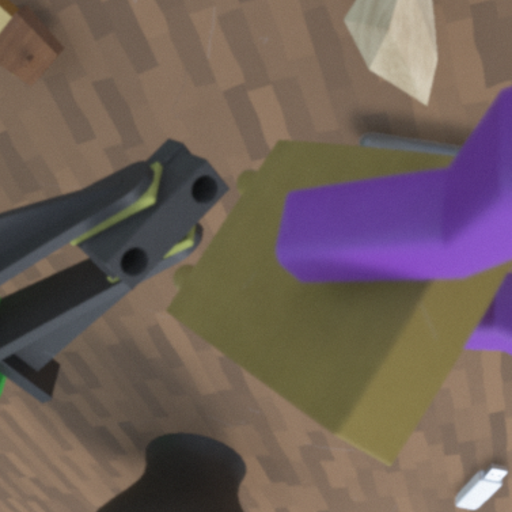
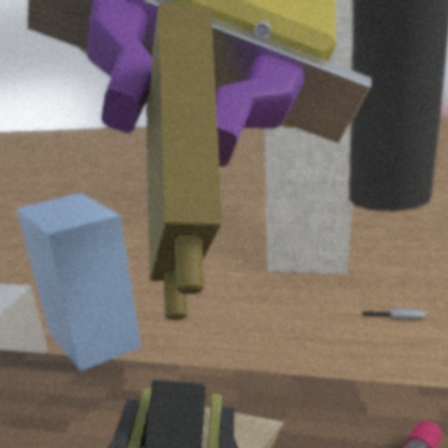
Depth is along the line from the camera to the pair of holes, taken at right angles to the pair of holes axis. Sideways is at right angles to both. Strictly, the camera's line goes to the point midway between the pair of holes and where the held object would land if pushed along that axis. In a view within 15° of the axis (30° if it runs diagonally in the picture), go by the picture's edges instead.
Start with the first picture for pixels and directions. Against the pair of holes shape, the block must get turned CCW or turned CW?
CW
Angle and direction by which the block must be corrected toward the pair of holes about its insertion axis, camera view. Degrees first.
11° clockwise
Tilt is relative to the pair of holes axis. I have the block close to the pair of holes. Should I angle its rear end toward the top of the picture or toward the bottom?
Bottom
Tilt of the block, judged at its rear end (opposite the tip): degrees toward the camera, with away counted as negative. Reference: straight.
6°
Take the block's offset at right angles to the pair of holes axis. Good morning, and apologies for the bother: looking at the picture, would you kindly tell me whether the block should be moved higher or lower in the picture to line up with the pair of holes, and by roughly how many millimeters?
Lower, by 4.5 mm
